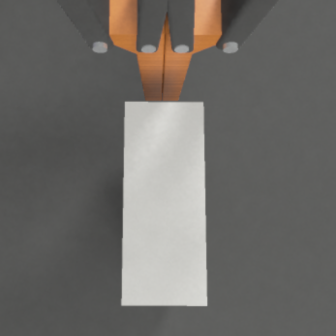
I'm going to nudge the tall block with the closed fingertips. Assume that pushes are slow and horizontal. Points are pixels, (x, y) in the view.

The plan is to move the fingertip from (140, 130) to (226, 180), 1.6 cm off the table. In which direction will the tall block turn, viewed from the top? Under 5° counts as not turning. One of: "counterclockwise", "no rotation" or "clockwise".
clockwise
